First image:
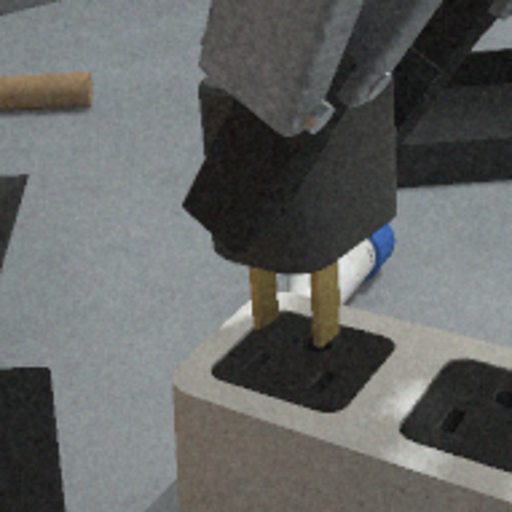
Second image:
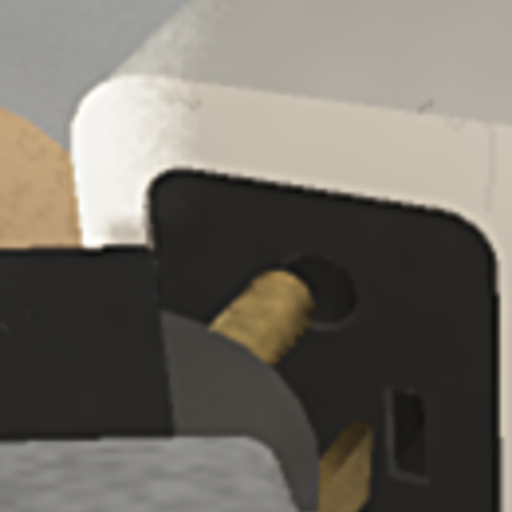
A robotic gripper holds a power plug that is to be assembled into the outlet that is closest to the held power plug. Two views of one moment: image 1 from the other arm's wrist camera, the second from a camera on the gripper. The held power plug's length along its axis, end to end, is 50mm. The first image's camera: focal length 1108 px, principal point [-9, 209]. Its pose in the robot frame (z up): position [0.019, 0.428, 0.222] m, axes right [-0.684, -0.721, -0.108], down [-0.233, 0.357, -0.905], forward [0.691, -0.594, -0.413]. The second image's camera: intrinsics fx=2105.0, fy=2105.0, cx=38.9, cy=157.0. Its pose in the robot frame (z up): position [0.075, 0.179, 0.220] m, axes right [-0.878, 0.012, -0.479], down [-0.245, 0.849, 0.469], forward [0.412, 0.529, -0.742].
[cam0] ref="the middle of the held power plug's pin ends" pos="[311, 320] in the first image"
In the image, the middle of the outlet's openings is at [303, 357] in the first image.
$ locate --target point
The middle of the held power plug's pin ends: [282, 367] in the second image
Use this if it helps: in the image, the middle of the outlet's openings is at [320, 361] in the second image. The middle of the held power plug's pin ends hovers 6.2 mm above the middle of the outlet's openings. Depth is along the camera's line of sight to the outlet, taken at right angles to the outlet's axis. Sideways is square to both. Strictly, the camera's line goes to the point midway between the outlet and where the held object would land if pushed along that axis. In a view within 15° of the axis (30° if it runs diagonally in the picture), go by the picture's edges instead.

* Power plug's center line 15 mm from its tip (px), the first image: [306, 248]
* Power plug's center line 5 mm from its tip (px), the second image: [248, 406]
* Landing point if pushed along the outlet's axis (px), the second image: [317, 320]
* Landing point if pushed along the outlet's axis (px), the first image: [310, 348]

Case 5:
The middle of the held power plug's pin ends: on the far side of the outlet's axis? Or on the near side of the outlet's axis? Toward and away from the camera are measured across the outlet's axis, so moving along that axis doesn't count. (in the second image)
Near side

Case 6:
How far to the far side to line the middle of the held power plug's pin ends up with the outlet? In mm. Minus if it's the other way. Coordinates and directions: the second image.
+3

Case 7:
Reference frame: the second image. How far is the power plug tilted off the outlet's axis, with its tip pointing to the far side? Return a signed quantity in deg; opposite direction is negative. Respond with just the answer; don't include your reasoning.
-1.9

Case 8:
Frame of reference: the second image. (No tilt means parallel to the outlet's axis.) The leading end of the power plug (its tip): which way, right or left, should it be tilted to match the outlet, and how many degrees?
Left, 3.6°

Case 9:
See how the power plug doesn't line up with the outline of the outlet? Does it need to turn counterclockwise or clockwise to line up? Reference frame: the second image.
counterclockwise

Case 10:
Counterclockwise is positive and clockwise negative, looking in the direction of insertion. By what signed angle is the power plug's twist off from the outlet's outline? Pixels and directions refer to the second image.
-6.2°

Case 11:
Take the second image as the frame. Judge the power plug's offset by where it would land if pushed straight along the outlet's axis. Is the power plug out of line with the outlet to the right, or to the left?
left
